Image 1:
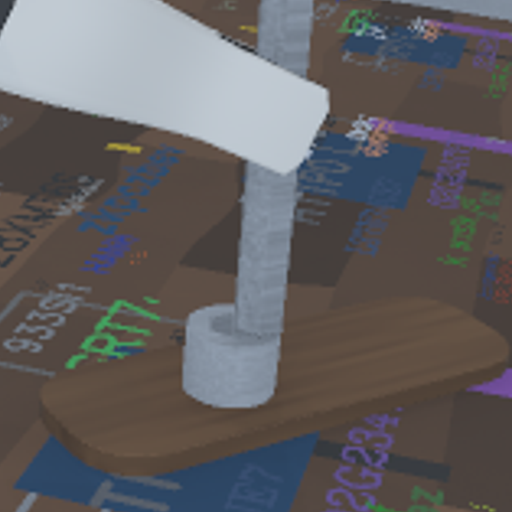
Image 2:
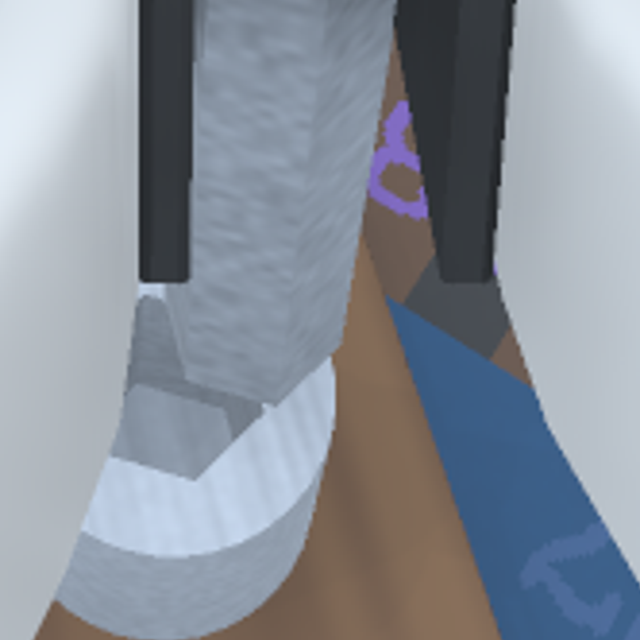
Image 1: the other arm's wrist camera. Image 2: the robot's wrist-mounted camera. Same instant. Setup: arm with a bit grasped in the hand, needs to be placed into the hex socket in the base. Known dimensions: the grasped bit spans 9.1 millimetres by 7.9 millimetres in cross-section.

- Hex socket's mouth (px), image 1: [234, 325]
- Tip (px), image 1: [257, 327]
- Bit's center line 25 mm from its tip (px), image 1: [269, 190]
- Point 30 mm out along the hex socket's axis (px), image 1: [251, 164]
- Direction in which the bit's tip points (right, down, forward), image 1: [-0.07, 0.89, 0.45]
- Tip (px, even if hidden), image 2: [251, 324]
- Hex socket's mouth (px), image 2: [168, 384]
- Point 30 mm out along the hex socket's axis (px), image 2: [202, 71]
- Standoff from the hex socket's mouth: 0.0014 m
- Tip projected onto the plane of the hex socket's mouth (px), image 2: [248, 336]
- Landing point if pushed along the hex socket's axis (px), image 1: [256, 334]
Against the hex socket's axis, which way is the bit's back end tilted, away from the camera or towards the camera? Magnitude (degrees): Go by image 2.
1 degree towards
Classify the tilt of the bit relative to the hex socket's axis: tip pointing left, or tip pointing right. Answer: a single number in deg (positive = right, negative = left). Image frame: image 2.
2
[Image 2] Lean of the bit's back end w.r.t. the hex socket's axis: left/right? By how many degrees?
2 degrees left
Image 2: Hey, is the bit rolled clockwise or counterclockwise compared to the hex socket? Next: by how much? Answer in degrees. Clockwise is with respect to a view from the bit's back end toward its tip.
1 degree clockwise
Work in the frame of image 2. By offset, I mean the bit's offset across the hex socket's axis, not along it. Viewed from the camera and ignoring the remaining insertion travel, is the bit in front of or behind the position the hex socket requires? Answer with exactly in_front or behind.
behind
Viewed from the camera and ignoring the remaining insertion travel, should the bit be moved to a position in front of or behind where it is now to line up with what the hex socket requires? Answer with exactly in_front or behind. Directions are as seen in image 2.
in_front
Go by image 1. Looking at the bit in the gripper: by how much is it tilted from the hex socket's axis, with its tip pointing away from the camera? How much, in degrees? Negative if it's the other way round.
-1
